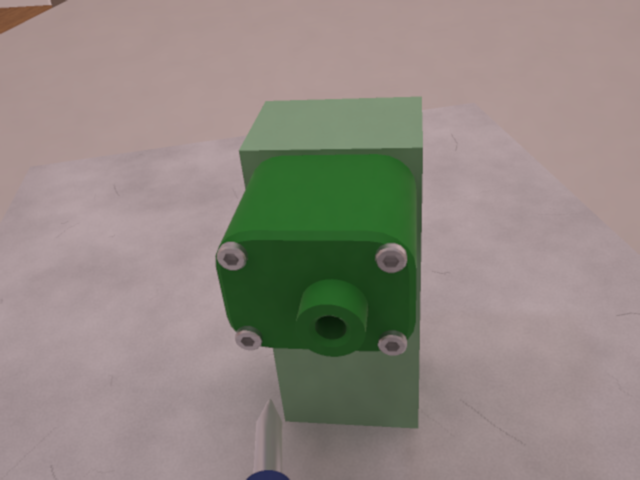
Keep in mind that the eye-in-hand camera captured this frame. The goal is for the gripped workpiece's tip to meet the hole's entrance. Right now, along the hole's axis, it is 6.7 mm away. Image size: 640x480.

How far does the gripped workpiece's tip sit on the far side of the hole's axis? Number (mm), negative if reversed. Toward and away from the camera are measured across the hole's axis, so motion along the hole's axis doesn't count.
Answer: 18.9

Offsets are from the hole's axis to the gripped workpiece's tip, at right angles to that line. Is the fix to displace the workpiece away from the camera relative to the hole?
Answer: No

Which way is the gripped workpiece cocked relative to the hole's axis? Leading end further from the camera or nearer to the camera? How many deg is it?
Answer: 15 degrees further

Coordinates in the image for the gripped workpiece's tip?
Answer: (269, 400)

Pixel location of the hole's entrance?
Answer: (330, 331)

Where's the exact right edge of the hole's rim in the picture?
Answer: (345, 334)

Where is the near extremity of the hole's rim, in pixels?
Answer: (332, 319)

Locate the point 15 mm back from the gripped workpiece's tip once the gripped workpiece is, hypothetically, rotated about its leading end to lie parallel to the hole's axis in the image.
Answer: (255, 456)

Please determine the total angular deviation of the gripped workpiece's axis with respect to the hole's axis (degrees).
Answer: 17
